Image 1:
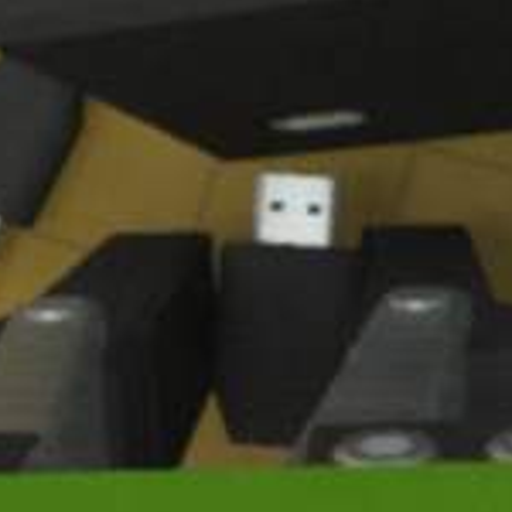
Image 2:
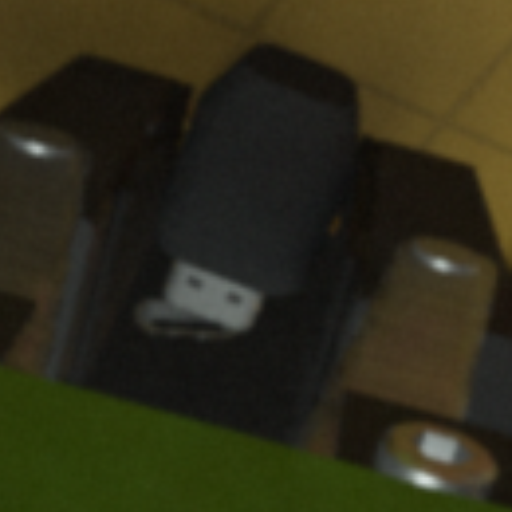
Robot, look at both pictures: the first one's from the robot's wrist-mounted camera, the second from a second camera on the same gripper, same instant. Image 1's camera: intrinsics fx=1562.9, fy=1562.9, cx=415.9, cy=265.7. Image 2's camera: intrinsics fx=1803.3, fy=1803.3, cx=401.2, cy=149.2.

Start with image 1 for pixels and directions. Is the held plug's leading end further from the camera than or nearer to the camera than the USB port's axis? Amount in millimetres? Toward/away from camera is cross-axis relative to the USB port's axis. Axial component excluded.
nearer, 5.0 mm
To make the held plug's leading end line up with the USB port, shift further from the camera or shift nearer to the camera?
further
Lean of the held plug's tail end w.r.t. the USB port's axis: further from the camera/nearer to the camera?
further
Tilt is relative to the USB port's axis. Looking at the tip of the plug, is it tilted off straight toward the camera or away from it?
Toward
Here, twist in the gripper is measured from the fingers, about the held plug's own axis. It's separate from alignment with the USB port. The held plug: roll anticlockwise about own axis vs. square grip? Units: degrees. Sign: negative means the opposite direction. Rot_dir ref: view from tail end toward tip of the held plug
-3
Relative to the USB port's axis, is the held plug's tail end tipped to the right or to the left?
left
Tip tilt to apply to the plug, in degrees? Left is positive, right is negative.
+5°
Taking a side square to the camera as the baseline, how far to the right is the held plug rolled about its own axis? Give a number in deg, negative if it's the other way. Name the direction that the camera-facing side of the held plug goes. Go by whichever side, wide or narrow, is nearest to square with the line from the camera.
-3
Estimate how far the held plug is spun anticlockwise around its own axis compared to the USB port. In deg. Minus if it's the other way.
-19
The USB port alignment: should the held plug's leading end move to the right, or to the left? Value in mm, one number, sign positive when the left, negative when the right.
-2.0
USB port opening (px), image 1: [318, 121]
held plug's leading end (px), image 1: [299, 176]
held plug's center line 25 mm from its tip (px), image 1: [280, 431]
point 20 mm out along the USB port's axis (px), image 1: [322, 315]
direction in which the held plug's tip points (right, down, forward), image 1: [0.07, -0.99, 0.08]
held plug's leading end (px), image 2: [207, 309]
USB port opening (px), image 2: [189, 318]
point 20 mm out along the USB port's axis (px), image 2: [229, 157]
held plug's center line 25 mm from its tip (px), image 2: [296, 88]
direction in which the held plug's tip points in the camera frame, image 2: [-0.35, 0.76, 0.54]
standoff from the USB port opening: 6.8 mm
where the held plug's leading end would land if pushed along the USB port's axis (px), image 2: [193, 361]
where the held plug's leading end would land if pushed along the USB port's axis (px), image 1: [297, 109]
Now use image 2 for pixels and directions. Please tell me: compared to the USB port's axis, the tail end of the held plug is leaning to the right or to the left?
right
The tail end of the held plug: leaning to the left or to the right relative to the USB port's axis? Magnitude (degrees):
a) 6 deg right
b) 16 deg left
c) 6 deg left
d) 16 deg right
a
